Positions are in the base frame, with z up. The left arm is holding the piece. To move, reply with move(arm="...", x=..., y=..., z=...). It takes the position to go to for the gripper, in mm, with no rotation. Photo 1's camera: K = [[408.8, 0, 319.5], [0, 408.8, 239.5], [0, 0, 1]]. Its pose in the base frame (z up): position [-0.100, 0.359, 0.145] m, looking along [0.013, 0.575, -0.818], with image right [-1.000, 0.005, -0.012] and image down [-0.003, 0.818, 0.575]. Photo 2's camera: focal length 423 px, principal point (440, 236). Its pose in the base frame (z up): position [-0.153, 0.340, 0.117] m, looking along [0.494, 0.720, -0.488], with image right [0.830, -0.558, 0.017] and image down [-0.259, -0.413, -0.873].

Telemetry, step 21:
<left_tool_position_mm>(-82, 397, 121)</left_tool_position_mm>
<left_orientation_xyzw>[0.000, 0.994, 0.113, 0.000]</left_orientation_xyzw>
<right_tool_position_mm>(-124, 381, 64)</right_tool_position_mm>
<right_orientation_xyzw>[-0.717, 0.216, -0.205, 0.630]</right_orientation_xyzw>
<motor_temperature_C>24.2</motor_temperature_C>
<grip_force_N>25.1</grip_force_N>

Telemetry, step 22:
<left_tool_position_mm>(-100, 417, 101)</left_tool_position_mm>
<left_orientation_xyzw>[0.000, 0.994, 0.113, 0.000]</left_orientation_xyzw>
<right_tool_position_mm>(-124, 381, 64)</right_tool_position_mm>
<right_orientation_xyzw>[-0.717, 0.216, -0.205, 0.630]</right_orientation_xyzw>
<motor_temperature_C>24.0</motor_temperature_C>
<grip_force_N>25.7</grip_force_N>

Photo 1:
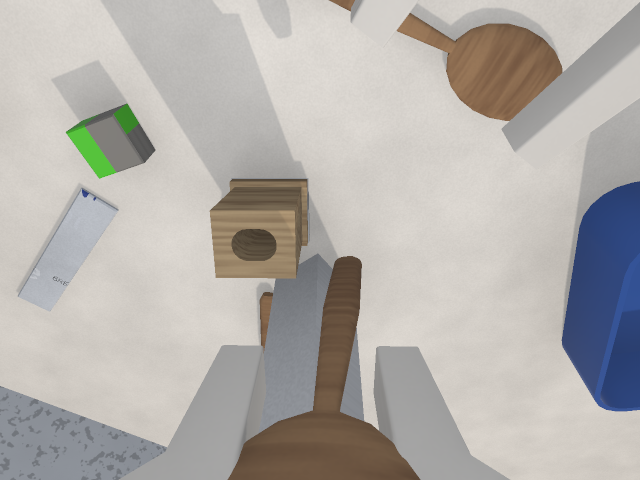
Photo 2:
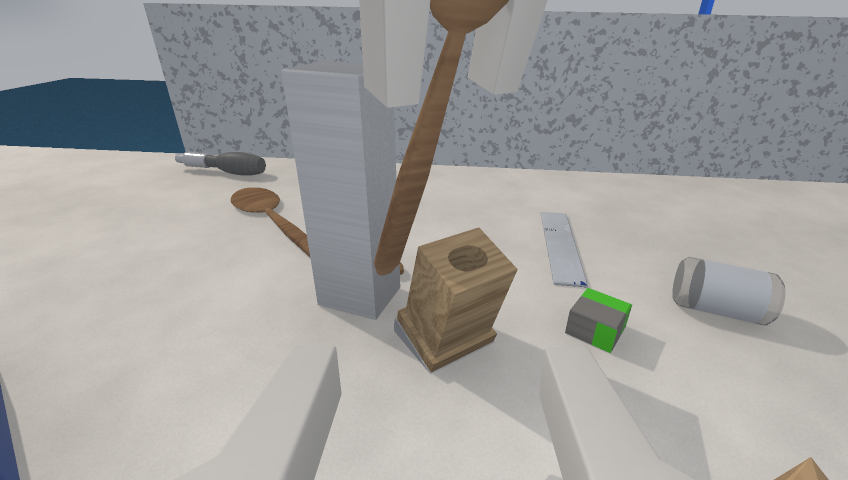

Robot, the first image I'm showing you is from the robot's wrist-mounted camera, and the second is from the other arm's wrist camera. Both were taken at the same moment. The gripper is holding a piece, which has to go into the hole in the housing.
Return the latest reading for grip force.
25.7 N
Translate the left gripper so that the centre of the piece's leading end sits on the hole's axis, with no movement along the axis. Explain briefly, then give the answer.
Now at (-100, 417, 101)
Move by (29, -4, -1)
x: -100 + 29 = -71
y: 417 - 4 = 413
z: 101 - 1 = 100
=> move(arm="left", x=-71, y=413, z=100)
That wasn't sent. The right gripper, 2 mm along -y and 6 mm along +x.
move(arm="right", x=-118, y=379, z=64)
